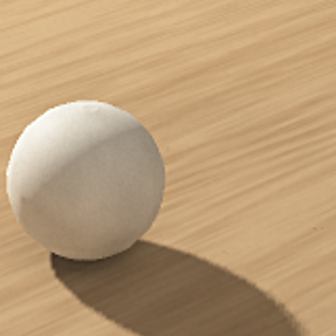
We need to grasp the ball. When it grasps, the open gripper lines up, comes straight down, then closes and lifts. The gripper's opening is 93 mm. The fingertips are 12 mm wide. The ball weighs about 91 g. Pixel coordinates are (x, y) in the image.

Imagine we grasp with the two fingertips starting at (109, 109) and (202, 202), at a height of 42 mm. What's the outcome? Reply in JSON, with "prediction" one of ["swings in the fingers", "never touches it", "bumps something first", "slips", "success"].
{"prediction": "slips"}
